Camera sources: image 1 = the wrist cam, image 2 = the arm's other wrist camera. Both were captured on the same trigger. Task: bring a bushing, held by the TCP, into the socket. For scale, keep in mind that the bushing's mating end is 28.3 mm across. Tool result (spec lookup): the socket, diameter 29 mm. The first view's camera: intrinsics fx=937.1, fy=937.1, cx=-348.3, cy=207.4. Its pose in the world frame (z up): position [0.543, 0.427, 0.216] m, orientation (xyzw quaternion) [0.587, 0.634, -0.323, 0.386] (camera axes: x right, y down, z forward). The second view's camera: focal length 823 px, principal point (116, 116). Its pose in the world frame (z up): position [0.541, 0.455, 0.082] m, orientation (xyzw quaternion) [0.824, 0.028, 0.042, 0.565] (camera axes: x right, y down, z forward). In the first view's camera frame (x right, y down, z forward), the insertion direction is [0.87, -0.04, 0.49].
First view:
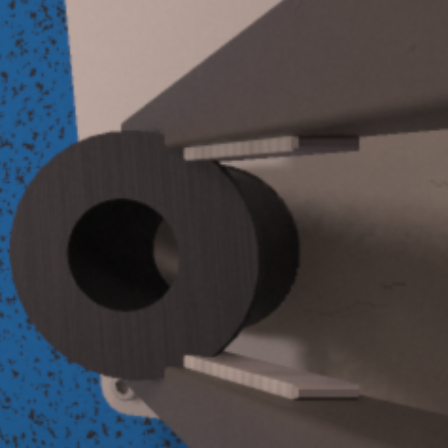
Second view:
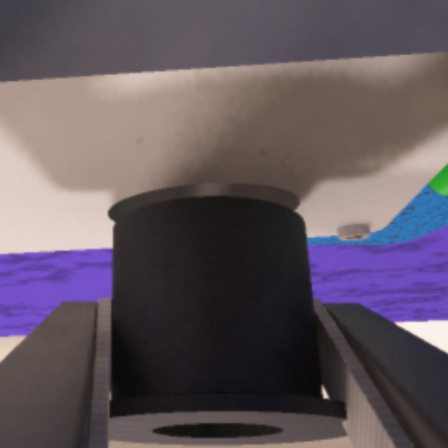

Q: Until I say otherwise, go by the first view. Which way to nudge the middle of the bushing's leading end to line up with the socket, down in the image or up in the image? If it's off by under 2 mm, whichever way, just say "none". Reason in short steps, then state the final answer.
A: Leading end at (205, 250), socket at (209, 246)
Gap along the axis ≈ 3.5 mm
Pushed straight in, it lands at (216, 248)
Its miss has a component of 2.9 px down in the image
Scale that way ≈ 5.82 px/mm
Offset = 2.9 / 5.82 = 0.5 mm
Answer: none
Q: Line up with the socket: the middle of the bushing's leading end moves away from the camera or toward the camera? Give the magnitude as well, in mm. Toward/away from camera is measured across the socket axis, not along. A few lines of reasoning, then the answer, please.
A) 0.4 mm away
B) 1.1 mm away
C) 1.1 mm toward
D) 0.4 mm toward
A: The first view: leading end at (205, 250), socket at (209, 246)
The second view: leading end at (207, 231), socket at (203, 210)
Let g be the gap along the axis, d the offset away from the first view's camera, and s the offset downward in the first view
s ≈ 0.5 mm
In the first view it looks 0.8 mm out along the axis: 0.5 g + 0.87 d = 0.8
In the second view it looks 3.1 mm out along the axis: 0.97 g + 0.24 d - 0.01 s = 3.1
Solving: g = 3.5 mm, d = -1.1 mm
Answer: B
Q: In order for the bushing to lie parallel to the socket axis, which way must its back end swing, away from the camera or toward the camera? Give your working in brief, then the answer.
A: Leading end at (205, 250)
20 mm back along its center line: (146, 253)
If it were straight, that would be at (133, 258)
The difference has a component of 13.2 px toward the camera
At about 5.89 px/mm, that's 13.2 / 5.89 = 2.2 mm
Its back end leans asin(2.2 / 20) = 6° that way, so its leading end points away from the camera
Answer: Away
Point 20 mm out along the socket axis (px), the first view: (139, 254)
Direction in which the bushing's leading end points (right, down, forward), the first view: [0.81, 0.00, 0.58]
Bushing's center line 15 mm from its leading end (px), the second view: (212, 333)
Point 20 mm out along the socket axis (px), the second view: (213, 347)
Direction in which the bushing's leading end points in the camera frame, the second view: [0.01, -0.89, 0.46]
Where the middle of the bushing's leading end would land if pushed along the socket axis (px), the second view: (206, 208)
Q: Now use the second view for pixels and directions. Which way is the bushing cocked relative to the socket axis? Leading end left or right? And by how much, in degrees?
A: 2 degrees right
